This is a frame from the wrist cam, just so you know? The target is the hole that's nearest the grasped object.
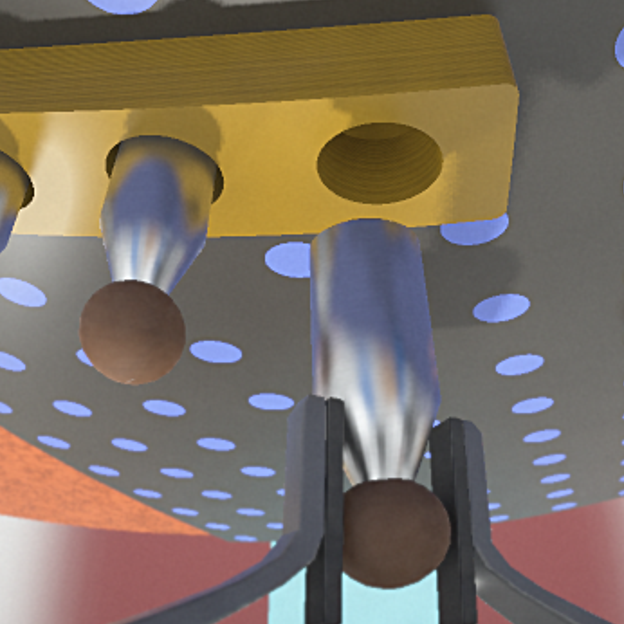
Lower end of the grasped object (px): [364, 247]
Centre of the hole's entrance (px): [380, 166]
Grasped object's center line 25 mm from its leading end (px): [376, 396]
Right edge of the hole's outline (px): [443, 162]
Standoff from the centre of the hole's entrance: 11.8 mm
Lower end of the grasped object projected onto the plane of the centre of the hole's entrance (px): [362, 188]
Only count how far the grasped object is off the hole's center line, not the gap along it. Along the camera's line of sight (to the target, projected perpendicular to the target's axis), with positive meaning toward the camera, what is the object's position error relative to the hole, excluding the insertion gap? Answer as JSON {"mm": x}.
{"mm": -5.7}
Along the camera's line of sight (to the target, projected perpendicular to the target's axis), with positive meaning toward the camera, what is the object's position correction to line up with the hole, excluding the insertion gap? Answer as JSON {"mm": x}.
{"mm": 5.7}
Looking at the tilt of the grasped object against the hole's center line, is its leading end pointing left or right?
Left
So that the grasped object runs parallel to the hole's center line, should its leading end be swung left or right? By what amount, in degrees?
2.2° right
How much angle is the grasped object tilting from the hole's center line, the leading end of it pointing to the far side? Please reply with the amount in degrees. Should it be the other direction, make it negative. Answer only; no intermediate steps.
-1.4
